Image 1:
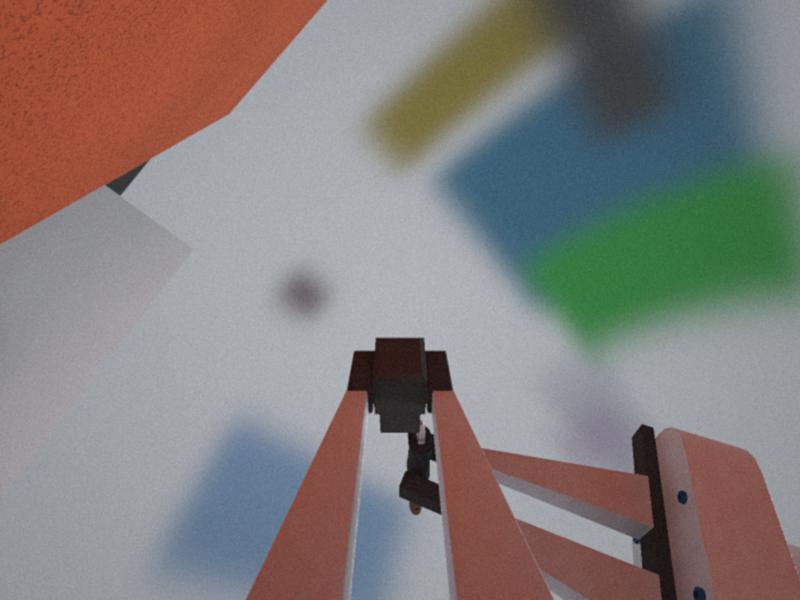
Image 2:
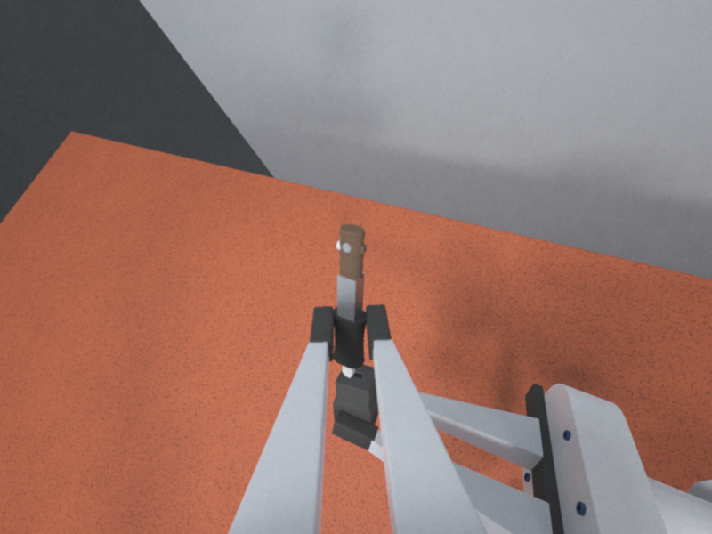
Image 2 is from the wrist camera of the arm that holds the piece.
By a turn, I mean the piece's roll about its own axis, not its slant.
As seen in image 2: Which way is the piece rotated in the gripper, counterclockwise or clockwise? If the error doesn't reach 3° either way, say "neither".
clockwise
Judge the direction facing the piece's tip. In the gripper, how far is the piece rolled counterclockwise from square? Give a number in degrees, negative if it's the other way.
31
